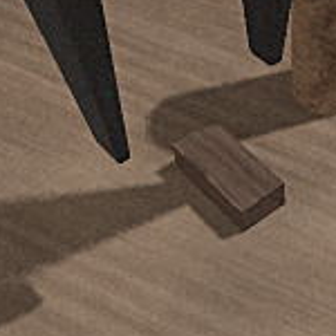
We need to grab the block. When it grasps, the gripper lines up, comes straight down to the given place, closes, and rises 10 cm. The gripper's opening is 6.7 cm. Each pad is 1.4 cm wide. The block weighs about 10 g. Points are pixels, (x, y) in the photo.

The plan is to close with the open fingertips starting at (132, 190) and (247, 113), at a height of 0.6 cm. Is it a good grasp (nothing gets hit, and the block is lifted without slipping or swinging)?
Yes.
